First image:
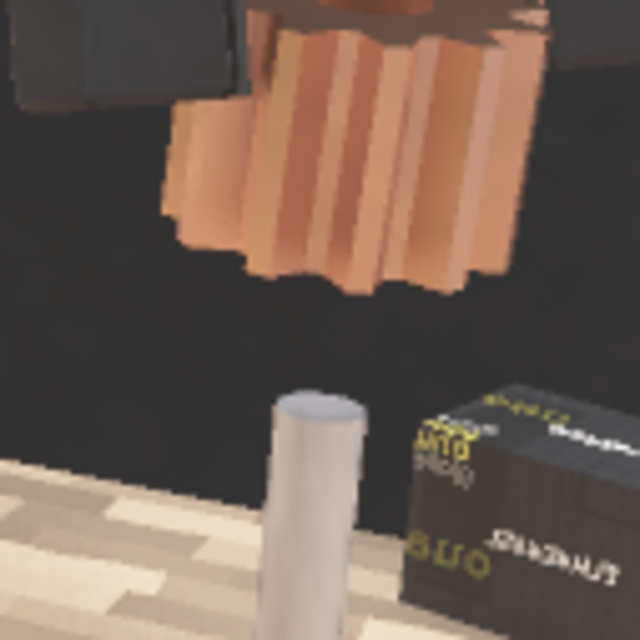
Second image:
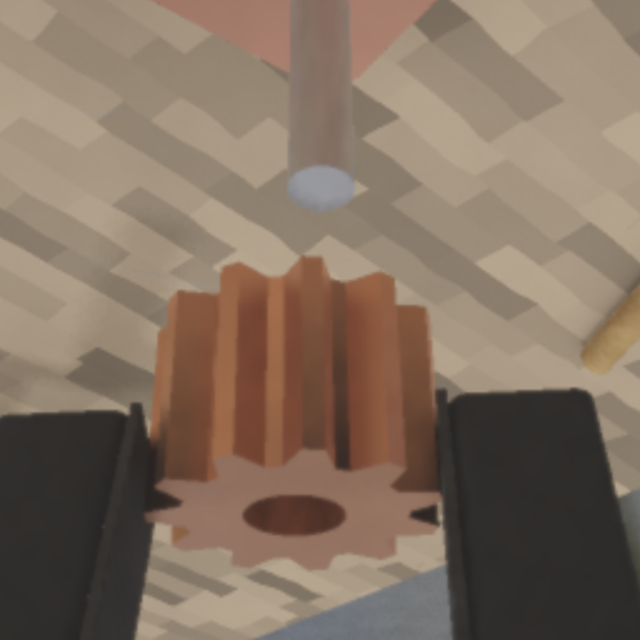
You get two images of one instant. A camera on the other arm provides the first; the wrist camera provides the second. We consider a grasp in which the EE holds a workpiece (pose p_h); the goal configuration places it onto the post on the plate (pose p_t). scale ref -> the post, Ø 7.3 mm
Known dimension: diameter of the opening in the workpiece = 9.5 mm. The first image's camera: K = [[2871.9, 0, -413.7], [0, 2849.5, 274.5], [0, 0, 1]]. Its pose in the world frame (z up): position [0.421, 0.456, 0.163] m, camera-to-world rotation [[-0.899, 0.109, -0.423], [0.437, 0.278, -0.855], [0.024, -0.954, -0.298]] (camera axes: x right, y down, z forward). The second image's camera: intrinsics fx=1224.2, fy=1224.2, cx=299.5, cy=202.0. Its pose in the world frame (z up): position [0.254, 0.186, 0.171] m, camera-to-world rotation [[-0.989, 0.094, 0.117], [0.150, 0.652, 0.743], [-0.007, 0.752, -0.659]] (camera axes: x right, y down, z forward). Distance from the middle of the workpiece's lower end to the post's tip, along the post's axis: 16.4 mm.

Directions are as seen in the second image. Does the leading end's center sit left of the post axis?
yes
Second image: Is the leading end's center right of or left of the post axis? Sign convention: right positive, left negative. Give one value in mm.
-3
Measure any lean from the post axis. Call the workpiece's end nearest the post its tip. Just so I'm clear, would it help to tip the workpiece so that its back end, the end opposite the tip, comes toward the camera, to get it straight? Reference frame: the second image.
Yes
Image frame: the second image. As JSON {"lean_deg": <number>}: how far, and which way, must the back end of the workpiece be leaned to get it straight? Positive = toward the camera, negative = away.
{"lean_deg": 4}
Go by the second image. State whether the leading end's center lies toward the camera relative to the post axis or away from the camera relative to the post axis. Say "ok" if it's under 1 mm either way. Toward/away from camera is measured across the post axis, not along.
away
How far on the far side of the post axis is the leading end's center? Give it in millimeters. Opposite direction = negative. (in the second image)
+3
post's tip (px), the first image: (321, 407)
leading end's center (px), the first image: (334, 232)
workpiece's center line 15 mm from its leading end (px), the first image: (362, 52)
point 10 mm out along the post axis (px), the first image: (333, 293)
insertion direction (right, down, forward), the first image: [-0.02, 0.95, 0.30]
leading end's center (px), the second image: (294, 333)
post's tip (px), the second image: (321, 189)
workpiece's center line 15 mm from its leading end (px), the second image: (294, 471)
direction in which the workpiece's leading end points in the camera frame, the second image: [0.00, -0.80, 0.61]
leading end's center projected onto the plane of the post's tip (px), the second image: (296, 209)
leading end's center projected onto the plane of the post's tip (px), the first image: (314, 424)
